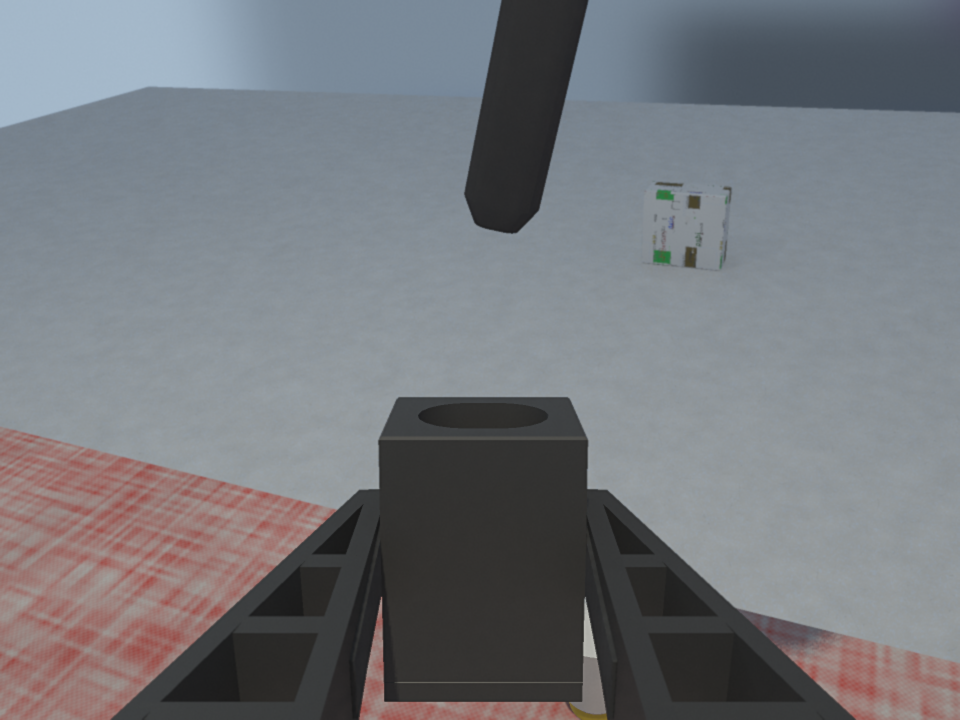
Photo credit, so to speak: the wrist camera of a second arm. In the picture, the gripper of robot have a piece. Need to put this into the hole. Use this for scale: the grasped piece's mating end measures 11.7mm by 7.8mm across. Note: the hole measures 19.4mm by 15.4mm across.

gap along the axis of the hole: 27 mm
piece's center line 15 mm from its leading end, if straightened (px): [496, 125]
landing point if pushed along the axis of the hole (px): [495, 400]
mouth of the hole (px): [483, 414]
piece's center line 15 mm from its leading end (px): [517, 129]
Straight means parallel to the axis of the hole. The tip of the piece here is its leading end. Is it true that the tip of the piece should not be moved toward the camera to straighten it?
No
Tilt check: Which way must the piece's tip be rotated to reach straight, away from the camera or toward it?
The tip must be rotated 16° toward the camera.
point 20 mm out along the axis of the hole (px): [483, 280]
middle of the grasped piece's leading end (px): [496, 226]
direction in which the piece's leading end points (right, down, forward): [-0.20, 0.88, 0.44]
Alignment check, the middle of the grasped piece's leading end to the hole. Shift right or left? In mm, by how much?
2 mm left
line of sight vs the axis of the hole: 76°
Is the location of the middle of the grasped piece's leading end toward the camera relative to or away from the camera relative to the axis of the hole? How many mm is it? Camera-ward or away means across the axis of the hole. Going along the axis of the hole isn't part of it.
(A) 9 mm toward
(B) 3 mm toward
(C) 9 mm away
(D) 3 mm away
C
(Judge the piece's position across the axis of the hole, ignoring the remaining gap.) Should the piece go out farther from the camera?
No
